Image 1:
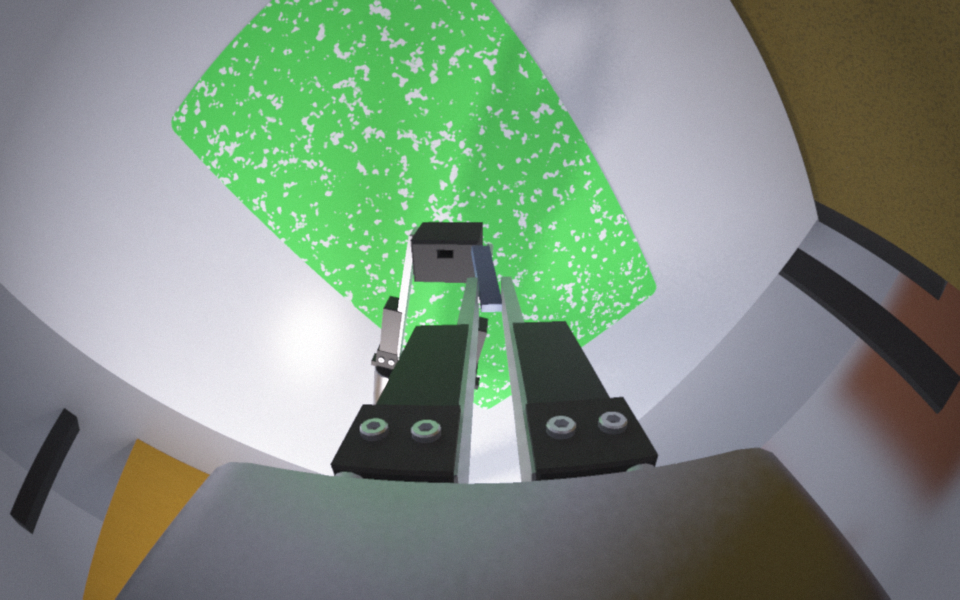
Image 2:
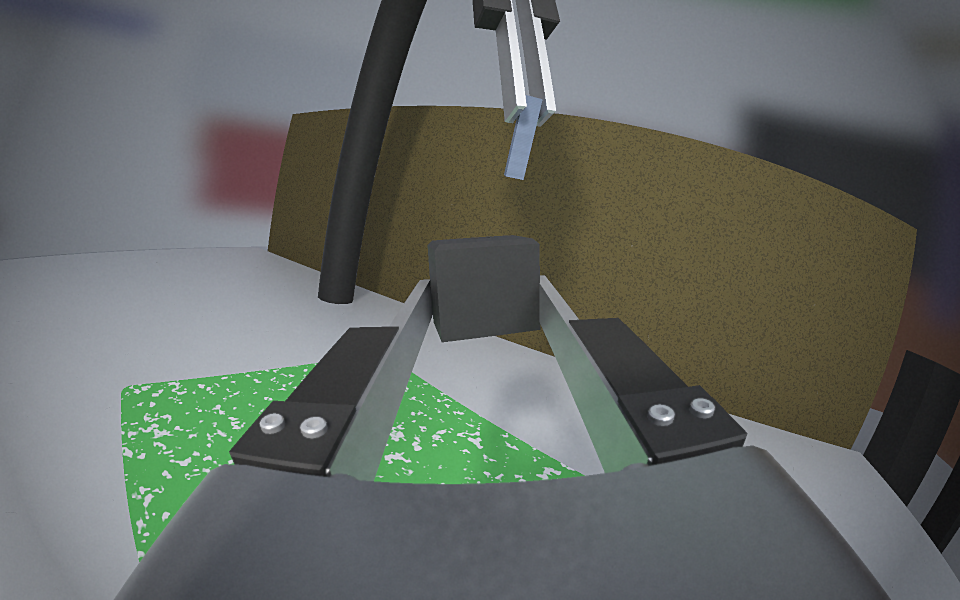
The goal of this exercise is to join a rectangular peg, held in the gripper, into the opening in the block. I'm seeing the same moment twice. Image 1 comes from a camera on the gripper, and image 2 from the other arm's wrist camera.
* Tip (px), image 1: (480, 248)
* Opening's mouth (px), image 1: (445, 254)
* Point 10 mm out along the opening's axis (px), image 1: (442, 261)
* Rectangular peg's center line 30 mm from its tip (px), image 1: (489, 292)
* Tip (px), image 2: (513, 177)
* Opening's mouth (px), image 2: (477, 238)
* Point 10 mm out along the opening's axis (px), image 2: (476, 214)
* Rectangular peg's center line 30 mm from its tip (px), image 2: (528, 115)
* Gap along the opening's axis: 26.6 mm
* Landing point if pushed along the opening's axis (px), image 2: (516, 233)
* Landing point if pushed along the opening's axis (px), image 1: (483, 230)
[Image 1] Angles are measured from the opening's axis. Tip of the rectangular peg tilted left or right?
Left
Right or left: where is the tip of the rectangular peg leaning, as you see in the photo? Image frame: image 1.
left
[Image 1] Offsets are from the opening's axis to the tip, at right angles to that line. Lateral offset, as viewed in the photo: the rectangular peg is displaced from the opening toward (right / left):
Right
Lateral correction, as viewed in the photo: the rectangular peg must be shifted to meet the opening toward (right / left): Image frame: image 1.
Left
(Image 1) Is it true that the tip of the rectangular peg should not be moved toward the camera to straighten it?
Yes
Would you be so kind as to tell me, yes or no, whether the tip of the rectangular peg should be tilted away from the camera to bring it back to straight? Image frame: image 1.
Yes
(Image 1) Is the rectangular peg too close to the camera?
Yes.
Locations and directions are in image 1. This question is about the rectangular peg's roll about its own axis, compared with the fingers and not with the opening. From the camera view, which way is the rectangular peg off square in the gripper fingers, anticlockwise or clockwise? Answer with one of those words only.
clockwise
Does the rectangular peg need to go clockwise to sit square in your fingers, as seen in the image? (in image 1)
No
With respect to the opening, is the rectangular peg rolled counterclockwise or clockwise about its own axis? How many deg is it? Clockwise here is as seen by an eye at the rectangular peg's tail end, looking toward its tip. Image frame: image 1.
Clockwise, 5°
